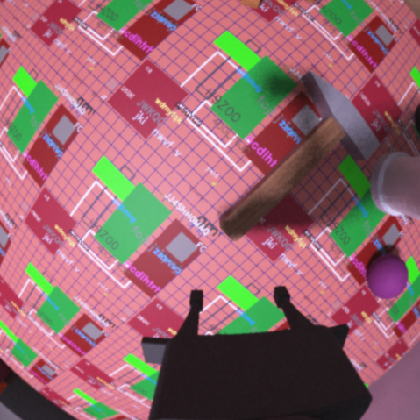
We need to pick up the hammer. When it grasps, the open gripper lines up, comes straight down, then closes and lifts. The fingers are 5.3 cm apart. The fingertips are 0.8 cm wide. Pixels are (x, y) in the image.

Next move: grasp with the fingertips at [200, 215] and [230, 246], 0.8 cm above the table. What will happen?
The fingers miss it, and close on air.
